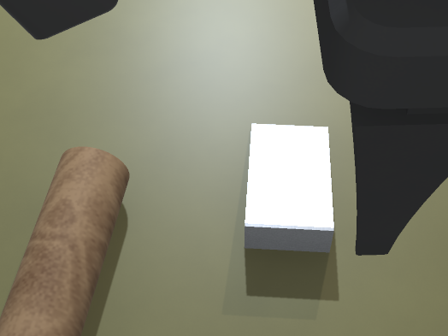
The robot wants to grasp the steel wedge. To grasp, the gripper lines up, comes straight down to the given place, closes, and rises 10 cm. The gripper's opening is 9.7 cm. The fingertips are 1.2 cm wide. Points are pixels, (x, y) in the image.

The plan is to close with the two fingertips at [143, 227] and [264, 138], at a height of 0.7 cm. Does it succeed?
No.
